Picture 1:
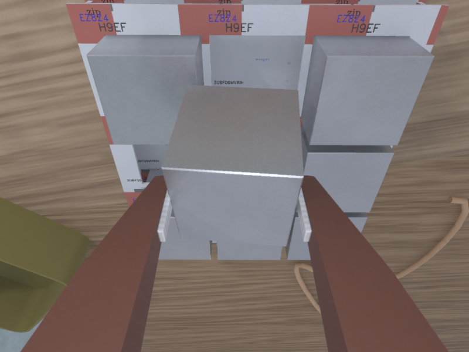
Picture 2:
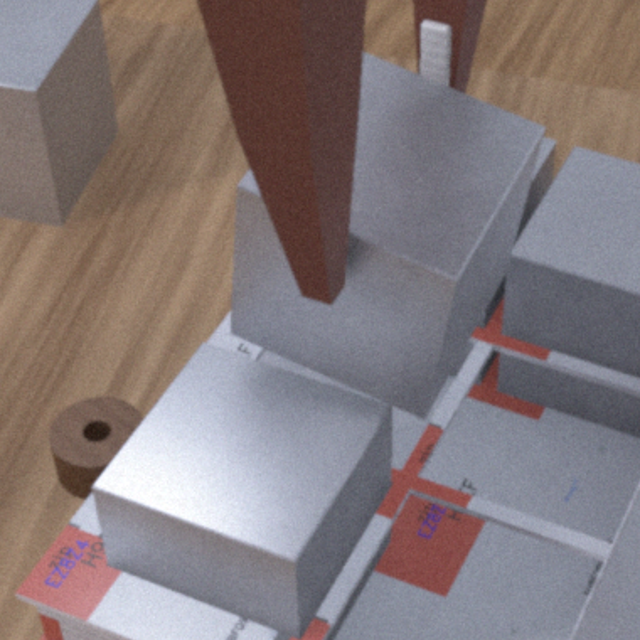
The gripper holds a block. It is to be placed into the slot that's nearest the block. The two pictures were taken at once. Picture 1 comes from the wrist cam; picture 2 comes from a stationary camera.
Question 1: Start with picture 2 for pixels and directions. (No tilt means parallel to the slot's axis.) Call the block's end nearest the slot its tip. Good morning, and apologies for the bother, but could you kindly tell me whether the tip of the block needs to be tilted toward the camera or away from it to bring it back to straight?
Toward

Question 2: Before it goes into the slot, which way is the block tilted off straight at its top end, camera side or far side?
Camera side

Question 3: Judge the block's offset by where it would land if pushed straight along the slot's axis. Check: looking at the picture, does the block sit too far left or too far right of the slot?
Too far right

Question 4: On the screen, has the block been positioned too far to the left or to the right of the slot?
It has been positioned too far to the right.

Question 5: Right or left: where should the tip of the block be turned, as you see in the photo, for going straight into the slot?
right

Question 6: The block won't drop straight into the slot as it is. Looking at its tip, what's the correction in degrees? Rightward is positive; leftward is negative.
+6°

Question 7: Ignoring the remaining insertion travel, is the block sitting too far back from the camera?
No.

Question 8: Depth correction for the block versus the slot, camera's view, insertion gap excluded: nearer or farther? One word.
farther
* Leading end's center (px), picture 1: [241, 128]
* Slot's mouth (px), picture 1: [255, 81]
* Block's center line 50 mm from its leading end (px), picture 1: [232, 207]
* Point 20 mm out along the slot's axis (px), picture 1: [257, 97]
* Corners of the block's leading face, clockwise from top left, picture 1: [188, 84], [298, 89], [285, 164], [198, 159]
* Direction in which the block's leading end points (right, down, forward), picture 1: [0.09, -0.76, 0.64]
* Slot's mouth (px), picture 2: [352, 372]
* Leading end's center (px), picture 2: [372, 303]
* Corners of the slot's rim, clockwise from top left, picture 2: [308, 285], [478, 339], [401, 470], [219, 407]
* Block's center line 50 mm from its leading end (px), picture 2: [395, 163]
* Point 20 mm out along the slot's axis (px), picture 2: [351, 319]
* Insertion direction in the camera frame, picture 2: [-0.03, 0.68, 0.73]
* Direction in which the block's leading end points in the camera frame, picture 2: [-0.14, 0.56, 0.82]
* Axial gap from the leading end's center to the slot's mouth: 0.037 m
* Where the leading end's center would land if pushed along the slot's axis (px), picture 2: [372, 404]
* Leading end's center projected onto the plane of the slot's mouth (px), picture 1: [240, 96]

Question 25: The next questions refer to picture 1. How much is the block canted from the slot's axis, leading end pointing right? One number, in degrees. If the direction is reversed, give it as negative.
6

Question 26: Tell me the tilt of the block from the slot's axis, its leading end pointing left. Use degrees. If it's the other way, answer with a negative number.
-6
